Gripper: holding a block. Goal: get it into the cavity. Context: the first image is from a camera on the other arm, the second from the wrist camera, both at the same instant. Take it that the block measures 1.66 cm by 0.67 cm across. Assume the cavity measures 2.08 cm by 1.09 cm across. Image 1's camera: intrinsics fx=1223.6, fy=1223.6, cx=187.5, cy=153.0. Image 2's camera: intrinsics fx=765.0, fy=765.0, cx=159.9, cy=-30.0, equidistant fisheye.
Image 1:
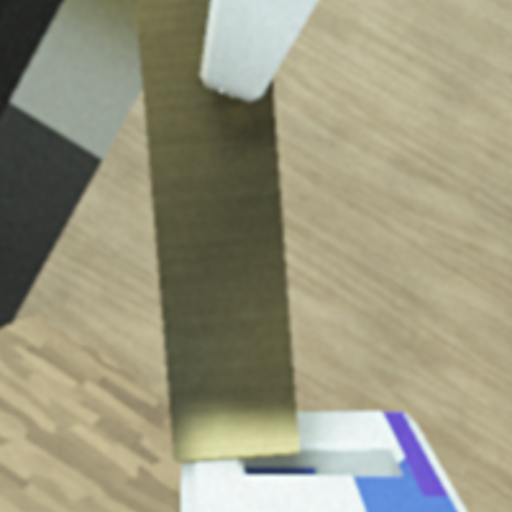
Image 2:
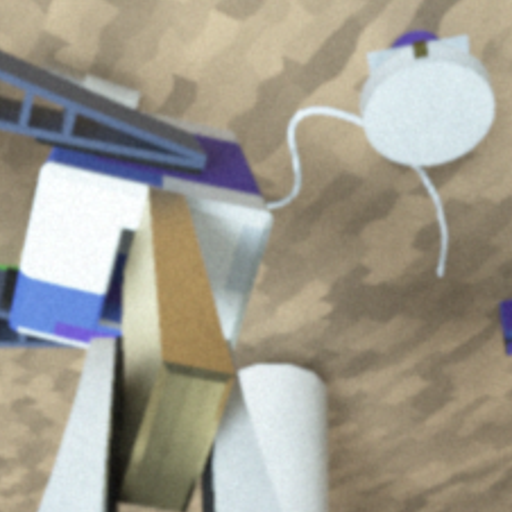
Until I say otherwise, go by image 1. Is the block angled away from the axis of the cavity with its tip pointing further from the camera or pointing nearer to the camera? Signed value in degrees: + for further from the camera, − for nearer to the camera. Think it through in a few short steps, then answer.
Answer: If it were straight, the block would be seen about 69° from end-on
It's seen about 70° from end-on
Its back end leans 70 - 69 = 1° further from the camera, so its tip points nearer to the camera
So: -1
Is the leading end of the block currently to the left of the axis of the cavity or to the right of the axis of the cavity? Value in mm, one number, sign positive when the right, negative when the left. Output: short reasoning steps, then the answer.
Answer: Tip at (236, 453), cavity at (320, 458)
Gap along the axis ≈ 0.7 mm
Pushed straight in, it lands at (236, 458)
Its miss has a component of 83.8 px to the left
Scale that way ≈ 7.49 px/mm
Offset = 83.8 / 7.49 = 11.2 mm
So: -11.2
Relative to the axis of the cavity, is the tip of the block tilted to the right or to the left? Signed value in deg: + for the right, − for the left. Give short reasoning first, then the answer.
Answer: Tip at (236, 453)
50 mm back along its center line: (207, 80)
If it were straight, that would be at (237, 79)
The difference has a component of 30.4 px to the left
At about 7.73 px/mm, that's 30.4 / 7.73 = 3.9 mm
Its back end leans asin(3.9 / 50) = 4° that way, so its tip points to the right
So: 4
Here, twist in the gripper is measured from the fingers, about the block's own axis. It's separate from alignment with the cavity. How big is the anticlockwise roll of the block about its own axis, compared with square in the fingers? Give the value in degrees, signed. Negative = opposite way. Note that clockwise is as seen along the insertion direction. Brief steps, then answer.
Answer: Across its tip, its midline runs from (180, 457) to (292, 449)
Square in the fingers, that would run from (182, 462) to (289, 444)
So it's rolled about 15° clockwise
So: -15
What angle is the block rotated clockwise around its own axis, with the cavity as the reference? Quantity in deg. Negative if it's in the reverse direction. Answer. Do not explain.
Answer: 1
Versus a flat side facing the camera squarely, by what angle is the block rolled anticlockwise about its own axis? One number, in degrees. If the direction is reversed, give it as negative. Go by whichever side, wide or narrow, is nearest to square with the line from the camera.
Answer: 0
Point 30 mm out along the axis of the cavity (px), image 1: (323, 237)
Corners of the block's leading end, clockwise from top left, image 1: (180, 450), (291, 442), (293, 455), (180, 464)
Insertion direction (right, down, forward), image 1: [0.00, 0.99, 0.12]
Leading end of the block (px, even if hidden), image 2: (154, 232)
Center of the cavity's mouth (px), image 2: (139, 285)
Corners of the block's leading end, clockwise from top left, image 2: (150, 189), (179, 196), (157, 273), (129, 267)
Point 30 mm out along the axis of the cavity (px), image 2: (134, 368)
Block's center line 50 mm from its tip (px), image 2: (165, 353)
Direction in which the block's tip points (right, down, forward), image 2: [-0.03, 0.05, 1.00]
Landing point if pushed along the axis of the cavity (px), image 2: (154, 231)
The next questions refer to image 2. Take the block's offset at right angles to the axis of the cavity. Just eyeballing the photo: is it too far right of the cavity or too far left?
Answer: It's too far right.
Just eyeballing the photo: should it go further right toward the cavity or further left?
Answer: It should go further left.
